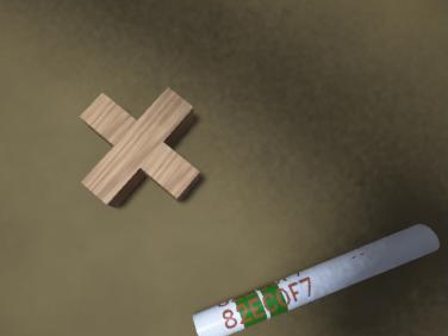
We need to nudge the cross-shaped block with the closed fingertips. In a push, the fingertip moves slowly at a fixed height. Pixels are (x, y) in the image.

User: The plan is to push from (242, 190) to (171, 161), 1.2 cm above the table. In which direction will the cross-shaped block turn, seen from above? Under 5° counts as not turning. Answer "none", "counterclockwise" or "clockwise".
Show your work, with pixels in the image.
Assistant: In the image, it goes mostly left.
The center of mass is at (141, 149).
The push's line passes through the center of mass.
Pushing left, through the center of mass, slides it with almost no turn.
Answer: none
